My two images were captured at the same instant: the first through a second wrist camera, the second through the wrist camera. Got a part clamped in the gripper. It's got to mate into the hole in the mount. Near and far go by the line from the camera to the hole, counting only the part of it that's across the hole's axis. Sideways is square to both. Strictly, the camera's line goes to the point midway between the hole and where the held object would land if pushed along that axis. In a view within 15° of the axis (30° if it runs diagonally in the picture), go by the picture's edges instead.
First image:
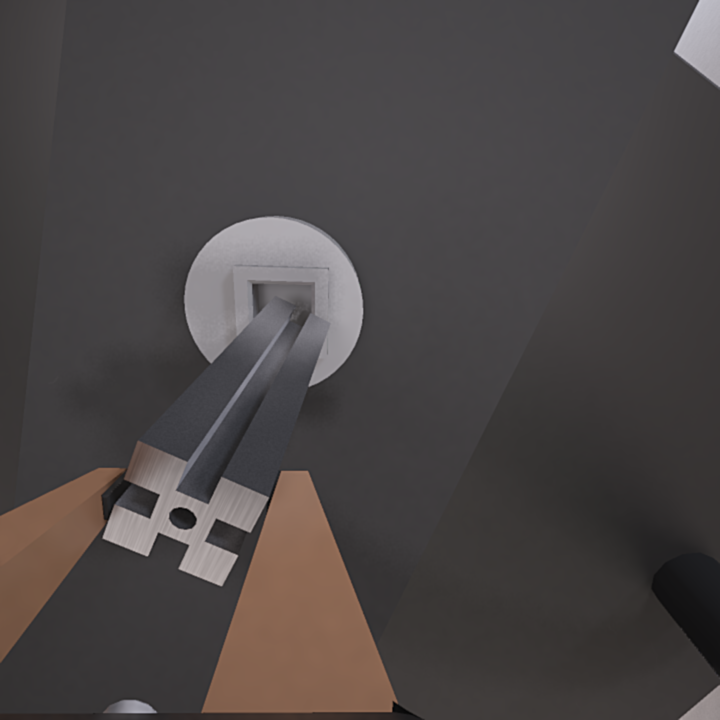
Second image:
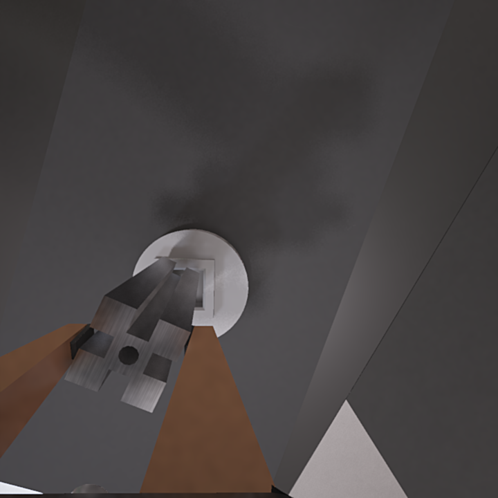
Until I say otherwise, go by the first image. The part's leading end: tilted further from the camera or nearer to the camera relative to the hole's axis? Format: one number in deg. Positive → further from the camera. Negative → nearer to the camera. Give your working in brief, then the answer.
Leading end at (291, 335)
50 mm back along its center line: (268, 373)
If it were straight, that would be at (278, 370)
The difference has a component of 6.9 px further from the camera
At about 2.32 px/mm, that's 6.9 / 2.32 = 3.0 mm
Its back end leans asin(3.0 / 50) = 3° that way, so its leading end points nearer to the camera
=> -3
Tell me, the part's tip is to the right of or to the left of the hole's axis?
right
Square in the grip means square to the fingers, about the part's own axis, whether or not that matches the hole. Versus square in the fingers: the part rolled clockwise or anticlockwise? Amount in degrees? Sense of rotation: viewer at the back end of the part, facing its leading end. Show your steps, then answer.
Across its leading end, its midline runs from (264, 322) to (318, 348)
Square in the fingers, that would run from (261, 333) to (320, 336)
So it's rolled about 24° clockwise
=> clockwise, 24 degrees
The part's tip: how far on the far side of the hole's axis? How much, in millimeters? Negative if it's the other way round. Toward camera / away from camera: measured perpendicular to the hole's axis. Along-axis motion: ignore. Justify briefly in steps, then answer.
The first image: leading end at (291, 335), hole at (281, 314)
The second image: leading end at (173, 282), hole at (183, 289)
Let g be the gap along the axis, d the offset away from the first image's camera, and s the offset to the right in the first image
s ≈ 8.6 mm
In the first image it looks 7.2 mm out along the axis: 0.27 g + 0.96 d - 0.07 s = 7.2
In the second image it looks 0.4 mm out along the axis: 0.27 g - 0.95 d + 0.18 s = 0.4
Solving: g = 12.2 mm, d = 4.7 mm
=> 4.7
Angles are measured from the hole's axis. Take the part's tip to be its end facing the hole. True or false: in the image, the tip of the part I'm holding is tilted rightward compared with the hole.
True
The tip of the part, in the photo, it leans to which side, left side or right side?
right
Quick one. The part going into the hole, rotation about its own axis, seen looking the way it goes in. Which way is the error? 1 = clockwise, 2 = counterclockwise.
1
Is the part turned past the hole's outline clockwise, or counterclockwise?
clockwise
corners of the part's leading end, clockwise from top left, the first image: (275, 295), (330, 323), (306, 372), (253, 347)
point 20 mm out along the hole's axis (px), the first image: (276, 324)
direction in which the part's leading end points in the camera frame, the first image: [0.06, -0.38, 0.93]
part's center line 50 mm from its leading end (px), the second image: (164, 297)
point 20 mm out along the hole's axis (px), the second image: (179, 295)
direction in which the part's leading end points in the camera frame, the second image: [-0.12, -0.09, 0.99]
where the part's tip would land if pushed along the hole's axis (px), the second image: (176, 279)
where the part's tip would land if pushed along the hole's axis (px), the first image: (293, 328)
